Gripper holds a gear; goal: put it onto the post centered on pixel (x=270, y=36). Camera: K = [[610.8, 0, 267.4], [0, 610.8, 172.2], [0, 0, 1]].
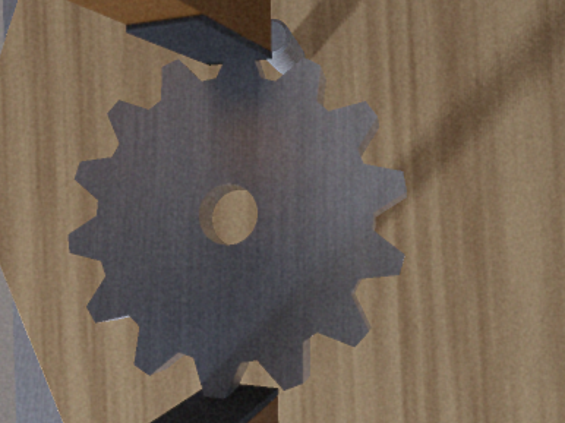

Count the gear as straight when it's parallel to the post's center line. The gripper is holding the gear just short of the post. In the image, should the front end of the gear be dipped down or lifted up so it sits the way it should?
up
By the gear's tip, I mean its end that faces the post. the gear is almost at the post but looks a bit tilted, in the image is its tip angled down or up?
its tip is angled down.
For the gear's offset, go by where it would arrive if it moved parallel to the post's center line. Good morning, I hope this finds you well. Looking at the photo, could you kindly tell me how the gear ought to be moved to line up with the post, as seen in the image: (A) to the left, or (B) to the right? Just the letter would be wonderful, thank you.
A
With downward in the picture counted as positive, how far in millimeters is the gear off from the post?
+42 mm
